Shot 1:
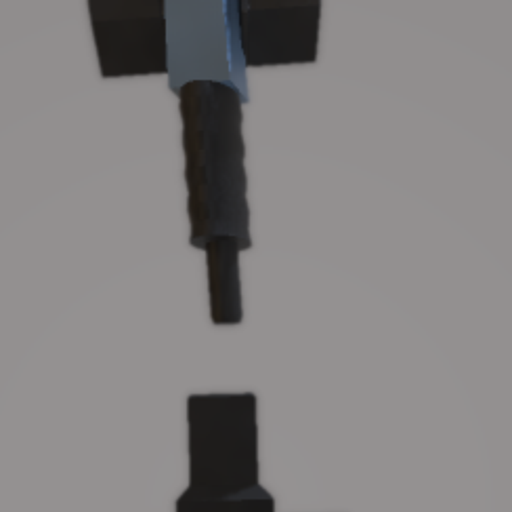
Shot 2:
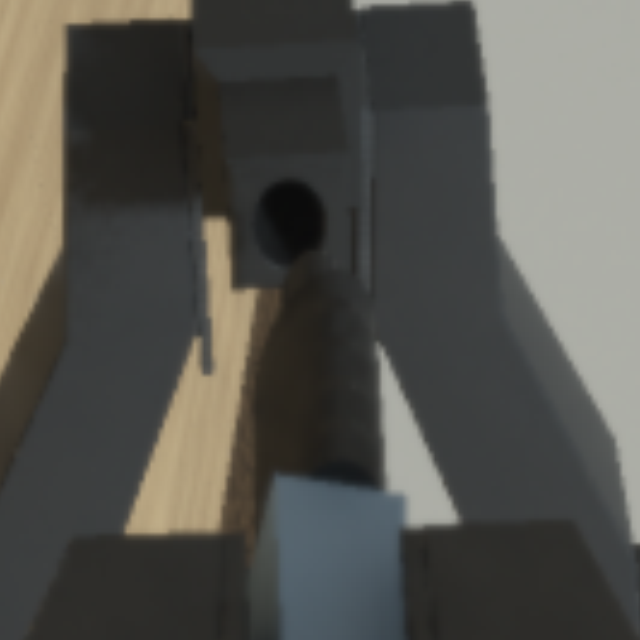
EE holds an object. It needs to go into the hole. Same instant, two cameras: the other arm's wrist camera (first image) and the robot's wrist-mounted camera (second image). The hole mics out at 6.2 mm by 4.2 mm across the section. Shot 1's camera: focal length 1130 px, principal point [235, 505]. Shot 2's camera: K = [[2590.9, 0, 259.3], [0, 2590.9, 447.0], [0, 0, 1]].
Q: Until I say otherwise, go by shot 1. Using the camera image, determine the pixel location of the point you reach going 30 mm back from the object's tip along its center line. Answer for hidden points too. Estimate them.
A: [205, 35]
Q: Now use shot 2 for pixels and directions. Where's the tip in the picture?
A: [311, 283]
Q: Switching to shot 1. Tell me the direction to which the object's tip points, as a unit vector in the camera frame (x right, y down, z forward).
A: [0.08, 0.99, 0.08]
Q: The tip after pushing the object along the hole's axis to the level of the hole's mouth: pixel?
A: [229, 394]
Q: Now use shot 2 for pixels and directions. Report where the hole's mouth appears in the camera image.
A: [289, 226]
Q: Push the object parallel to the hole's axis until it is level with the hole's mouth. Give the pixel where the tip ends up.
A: [303, 211]
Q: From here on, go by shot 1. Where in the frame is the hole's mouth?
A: [221, 394]
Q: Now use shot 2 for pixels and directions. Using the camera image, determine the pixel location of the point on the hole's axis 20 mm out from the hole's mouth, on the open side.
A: [311, 430]
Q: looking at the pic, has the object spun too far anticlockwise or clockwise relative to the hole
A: clockwise
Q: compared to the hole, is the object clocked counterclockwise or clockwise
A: clockwise
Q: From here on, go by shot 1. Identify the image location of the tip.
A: [227, 323]
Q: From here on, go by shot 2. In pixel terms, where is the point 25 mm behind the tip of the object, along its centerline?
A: [321, 573]
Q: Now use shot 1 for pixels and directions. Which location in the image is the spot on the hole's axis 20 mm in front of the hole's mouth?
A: [215, 203]
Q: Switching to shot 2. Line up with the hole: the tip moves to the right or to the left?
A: left
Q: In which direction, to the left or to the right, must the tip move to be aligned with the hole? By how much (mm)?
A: left, 0.9 mm
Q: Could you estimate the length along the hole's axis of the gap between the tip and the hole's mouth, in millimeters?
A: 7.5 mm
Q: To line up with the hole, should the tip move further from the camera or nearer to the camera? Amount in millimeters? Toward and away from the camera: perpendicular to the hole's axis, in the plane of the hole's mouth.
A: further, 0.9 mm
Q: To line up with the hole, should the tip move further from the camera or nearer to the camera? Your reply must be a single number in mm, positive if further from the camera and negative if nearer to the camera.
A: 0.9
